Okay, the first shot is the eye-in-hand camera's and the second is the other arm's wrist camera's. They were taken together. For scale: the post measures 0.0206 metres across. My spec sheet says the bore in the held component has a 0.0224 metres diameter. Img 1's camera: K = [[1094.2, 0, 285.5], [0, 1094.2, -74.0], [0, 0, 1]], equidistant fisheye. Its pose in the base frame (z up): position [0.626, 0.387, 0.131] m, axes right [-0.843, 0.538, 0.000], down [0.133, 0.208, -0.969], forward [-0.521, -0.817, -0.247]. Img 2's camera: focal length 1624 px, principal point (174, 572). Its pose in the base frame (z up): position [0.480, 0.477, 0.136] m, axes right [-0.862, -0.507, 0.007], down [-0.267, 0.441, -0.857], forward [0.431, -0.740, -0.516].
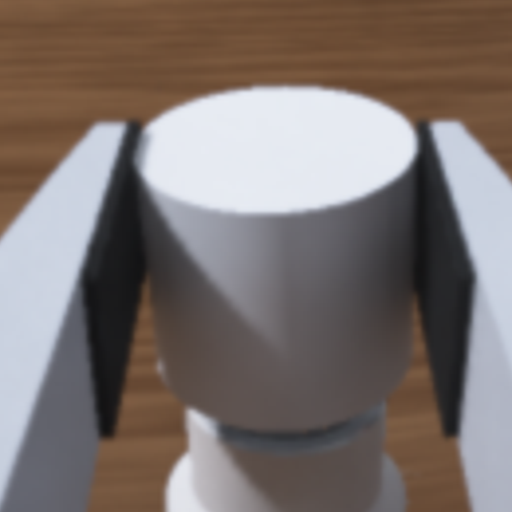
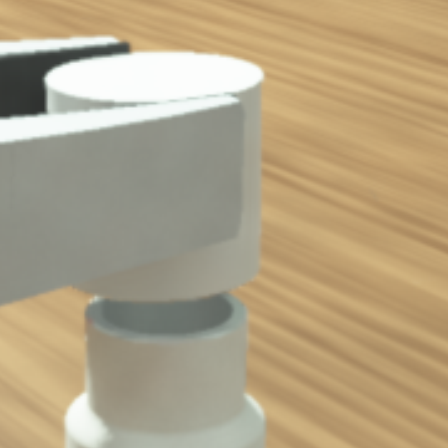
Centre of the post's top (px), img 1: (286, 387)
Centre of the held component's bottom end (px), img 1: (285, 351)
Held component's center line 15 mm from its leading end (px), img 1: (278, 223)
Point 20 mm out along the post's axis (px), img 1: (286, 221)
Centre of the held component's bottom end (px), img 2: (158, 268)
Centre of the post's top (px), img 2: (166, 309)
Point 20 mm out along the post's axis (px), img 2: (167, 151)
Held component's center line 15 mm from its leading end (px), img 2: (155, 147)
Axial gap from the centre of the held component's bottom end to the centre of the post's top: 5.4 mm
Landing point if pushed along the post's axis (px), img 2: (158, 309)
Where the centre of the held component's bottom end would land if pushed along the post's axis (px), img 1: (285, 393)
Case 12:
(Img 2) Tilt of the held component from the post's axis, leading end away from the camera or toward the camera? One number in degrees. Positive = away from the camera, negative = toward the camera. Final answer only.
-2
